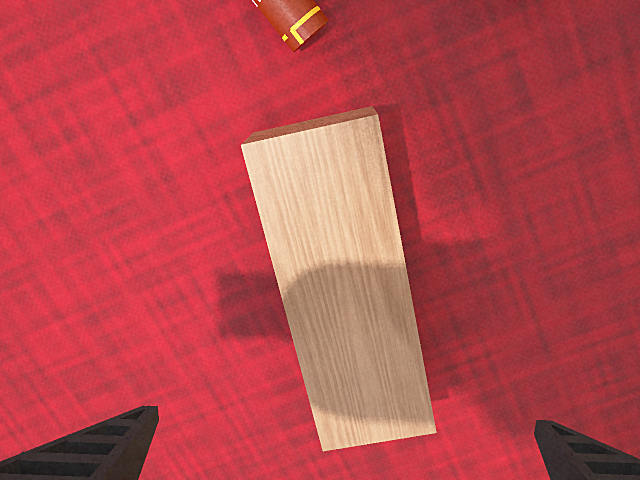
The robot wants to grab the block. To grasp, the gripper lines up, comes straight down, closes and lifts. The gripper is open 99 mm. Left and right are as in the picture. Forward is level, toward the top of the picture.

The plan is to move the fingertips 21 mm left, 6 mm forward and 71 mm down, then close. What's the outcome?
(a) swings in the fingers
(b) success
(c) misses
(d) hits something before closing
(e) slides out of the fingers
b

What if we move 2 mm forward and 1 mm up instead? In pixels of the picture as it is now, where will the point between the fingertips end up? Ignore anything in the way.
[345, 416]
